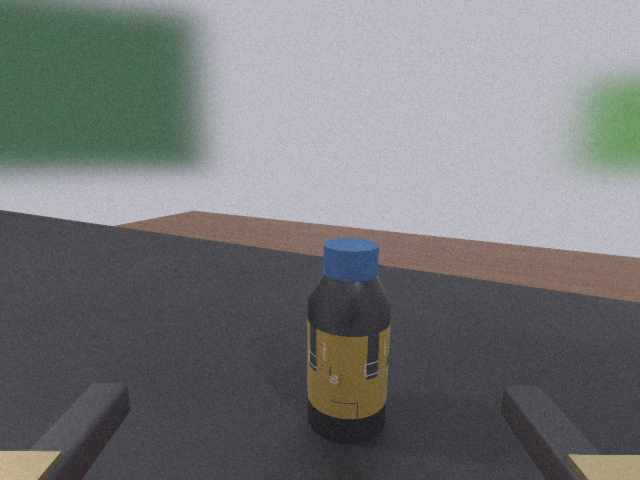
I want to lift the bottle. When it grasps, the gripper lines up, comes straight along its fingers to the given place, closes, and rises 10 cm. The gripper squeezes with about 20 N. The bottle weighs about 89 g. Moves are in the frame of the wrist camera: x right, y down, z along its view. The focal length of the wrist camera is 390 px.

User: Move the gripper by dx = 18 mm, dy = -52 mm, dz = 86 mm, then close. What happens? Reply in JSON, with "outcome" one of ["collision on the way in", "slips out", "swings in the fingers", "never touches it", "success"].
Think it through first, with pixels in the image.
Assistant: Open fingertips: (250, 222) and (457, 224)
Their height above the table: 111 mm
Way in: clear.
Between the pads: nothing. They close 6 mm to the side of it.
Answer: {"outcome": "never touches it"}
